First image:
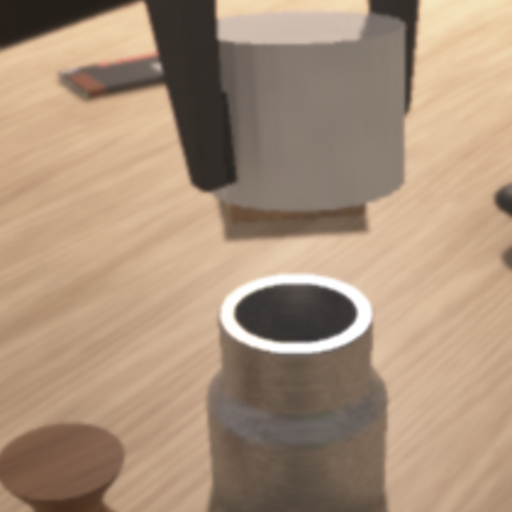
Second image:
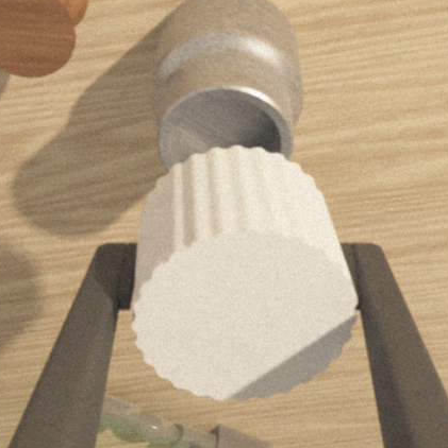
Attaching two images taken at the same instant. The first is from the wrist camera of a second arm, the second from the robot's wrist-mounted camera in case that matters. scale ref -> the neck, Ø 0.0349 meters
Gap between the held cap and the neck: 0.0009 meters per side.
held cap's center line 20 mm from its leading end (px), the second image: [241, 286]

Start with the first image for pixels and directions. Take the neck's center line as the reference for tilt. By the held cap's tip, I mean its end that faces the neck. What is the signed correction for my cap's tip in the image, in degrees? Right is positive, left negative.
-2°

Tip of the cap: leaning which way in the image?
Right
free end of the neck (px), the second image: [225, 146]
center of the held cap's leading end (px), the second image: [233, 229]
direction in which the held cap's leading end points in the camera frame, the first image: [0.01, 0.86, 0.51]

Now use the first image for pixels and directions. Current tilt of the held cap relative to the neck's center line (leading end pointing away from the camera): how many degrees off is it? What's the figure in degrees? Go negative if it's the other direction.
-8

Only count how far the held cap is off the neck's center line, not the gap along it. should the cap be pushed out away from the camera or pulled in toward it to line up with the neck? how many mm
pulled in toward the camera, 1.0 mm

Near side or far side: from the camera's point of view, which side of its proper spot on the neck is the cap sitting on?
Far side
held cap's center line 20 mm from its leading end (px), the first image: [300, 81]
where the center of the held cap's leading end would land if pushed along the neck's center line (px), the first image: [306, 309]
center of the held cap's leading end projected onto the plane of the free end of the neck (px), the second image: [234, 149]
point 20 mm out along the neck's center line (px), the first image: [294, 229]
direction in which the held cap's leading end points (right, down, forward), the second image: [-0.08, -0.53, 0.85]
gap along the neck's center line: 30.3 mm
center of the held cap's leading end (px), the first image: [305, 181]
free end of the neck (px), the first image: [296, 311]

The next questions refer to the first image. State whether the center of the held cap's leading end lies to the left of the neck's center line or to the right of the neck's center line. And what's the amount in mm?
right, 2.4 mm

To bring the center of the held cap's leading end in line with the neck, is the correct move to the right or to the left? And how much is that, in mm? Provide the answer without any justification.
left, 2.4 mm

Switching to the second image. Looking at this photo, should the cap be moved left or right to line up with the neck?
It should be moved left.

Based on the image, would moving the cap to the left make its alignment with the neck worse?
No
